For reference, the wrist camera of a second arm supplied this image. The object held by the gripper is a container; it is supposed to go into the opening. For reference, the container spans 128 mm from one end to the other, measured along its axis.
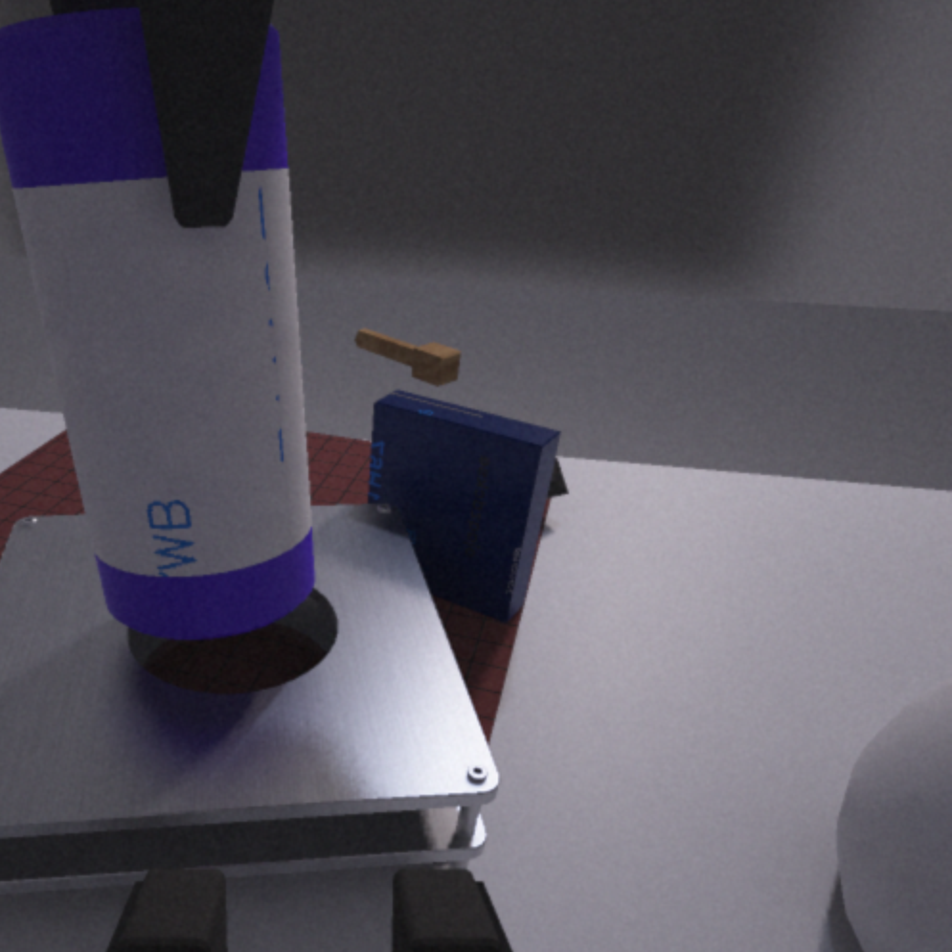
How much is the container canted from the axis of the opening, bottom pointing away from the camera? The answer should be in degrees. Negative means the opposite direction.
-8
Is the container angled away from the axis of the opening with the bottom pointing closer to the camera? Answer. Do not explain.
Yes
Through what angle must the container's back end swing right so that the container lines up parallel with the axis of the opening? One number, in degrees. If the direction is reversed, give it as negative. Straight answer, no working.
3
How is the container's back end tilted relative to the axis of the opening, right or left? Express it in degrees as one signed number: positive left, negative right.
3
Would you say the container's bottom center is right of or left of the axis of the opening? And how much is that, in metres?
0.0056 m left
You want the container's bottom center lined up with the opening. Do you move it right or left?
Right
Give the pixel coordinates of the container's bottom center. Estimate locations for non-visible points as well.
[212, 590]
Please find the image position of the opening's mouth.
[233, 624]
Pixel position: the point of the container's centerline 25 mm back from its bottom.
[200, 508]
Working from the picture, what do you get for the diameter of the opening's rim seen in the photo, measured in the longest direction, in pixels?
211
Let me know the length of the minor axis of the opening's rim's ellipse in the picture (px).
125
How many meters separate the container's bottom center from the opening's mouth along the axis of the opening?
0.0137 m
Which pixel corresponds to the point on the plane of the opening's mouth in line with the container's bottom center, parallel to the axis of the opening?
[215, 628]
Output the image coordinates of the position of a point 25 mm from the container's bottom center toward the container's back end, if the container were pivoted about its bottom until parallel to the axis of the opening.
[205, 512]
